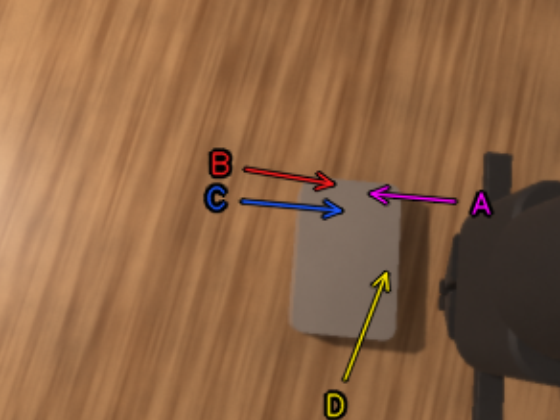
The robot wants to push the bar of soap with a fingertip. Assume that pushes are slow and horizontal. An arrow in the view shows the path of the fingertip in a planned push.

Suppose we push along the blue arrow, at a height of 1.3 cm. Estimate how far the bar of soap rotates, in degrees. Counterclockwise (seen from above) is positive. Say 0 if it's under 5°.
-26

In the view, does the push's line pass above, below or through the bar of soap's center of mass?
Above it

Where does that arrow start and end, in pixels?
From (242, 201) to (340, 210)
